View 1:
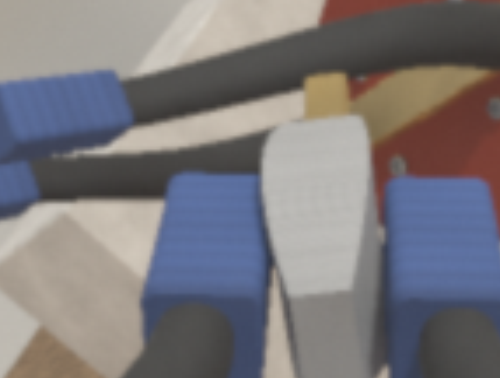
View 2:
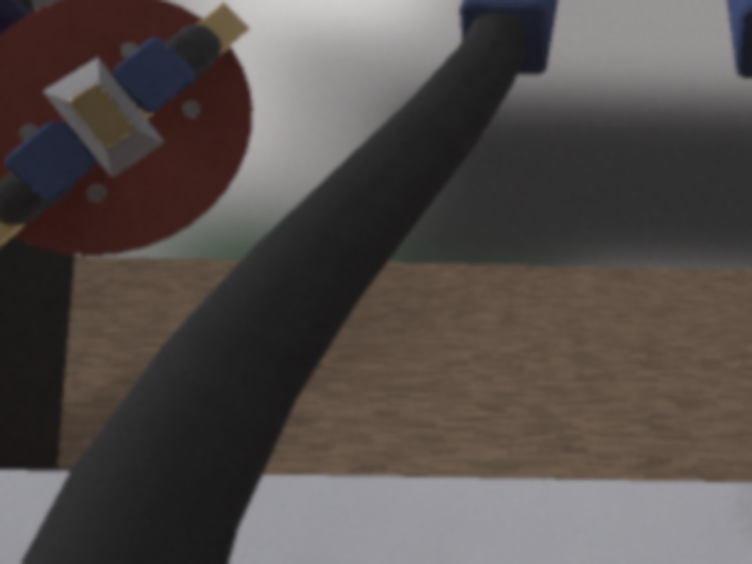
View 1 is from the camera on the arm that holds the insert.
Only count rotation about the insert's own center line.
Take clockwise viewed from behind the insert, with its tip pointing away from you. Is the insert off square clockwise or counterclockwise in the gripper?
Counterclockwise

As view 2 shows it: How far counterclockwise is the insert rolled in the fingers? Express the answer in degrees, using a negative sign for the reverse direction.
-8.2

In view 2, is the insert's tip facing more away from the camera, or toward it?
Toward

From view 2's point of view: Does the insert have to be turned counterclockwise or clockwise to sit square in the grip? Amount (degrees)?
8.2° counterclockwise

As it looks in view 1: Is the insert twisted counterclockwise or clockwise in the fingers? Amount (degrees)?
8.2° counterclockwise
